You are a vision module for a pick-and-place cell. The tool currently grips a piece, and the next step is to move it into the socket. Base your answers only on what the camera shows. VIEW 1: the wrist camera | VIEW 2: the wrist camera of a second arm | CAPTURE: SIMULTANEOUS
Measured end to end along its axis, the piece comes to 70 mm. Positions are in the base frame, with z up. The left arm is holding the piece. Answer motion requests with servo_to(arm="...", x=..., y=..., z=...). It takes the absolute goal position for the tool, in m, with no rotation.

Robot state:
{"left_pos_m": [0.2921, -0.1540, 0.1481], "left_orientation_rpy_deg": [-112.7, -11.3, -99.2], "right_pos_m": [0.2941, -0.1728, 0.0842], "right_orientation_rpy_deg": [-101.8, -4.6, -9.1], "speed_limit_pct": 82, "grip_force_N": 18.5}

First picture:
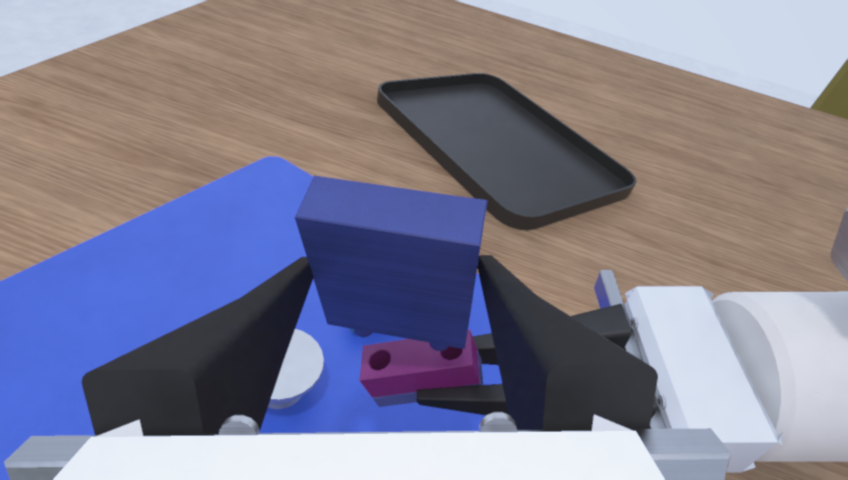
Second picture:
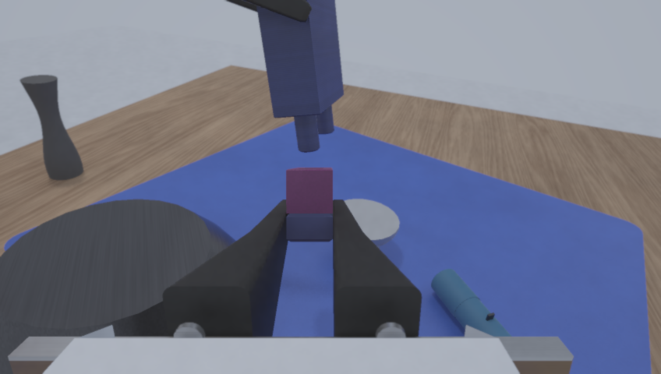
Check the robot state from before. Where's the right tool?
[0.2941, -0.1728, 0.0842]
